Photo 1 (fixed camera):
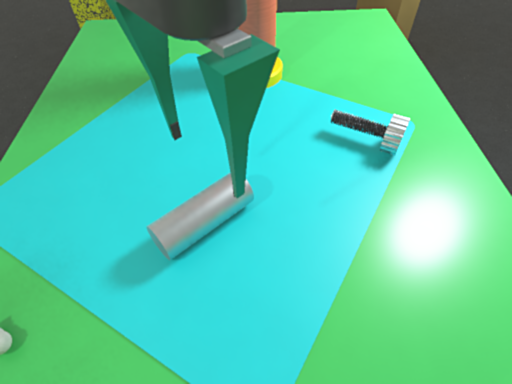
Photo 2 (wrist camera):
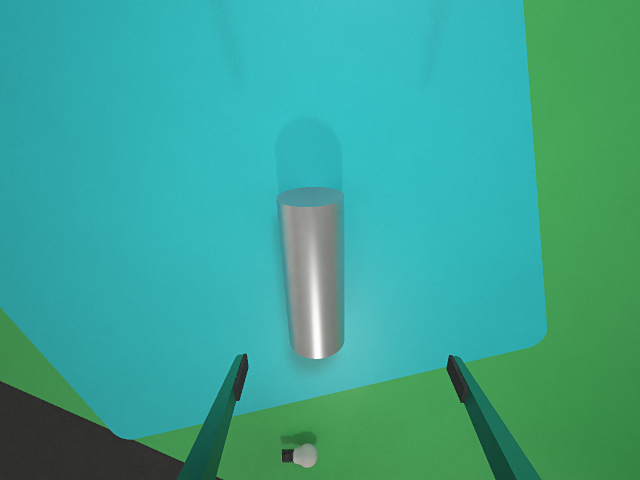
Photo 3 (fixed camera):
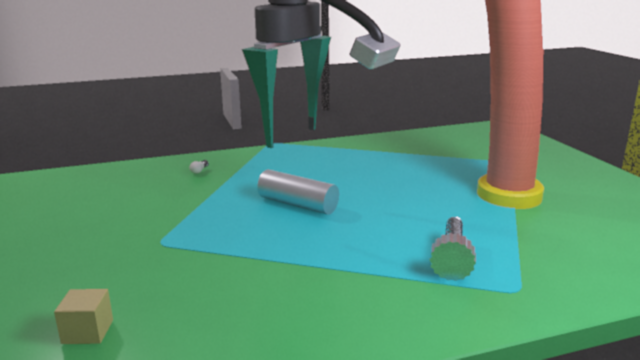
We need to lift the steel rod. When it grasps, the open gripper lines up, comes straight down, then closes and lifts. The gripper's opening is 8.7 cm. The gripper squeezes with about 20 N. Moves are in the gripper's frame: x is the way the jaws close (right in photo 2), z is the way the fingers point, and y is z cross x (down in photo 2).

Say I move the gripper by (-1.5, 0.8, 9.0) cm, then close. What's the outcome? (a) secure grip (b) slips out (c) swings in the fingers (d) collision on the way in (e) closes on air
a
